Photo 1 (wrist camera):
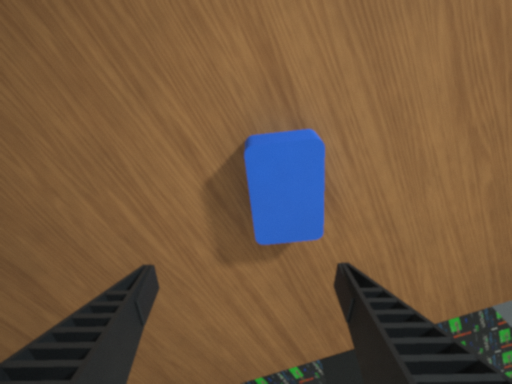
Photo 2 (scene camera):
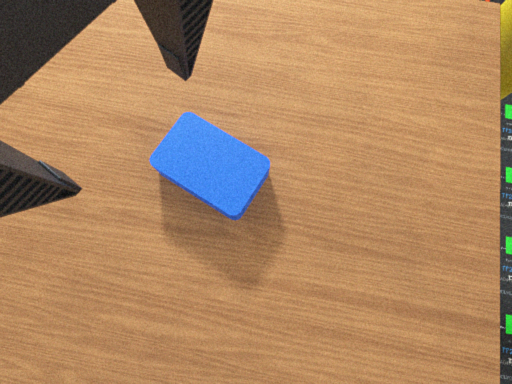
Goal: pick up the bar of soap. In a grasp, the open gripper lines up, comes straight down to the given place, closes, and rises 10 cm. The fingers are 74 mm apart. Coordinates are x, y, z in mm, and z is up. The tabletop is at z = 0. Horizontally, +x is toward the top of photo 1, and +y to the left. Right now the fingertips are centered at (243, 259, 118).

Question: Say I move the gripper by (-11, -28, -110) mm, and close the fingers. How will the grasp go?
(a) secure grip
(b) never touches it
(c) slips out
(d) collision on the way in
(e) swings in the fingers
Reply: a

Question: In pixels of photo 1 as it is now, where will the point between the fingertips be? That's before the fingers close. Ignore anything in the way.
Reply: (283, 183)

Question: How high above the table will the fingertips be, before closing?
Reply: 8 mm
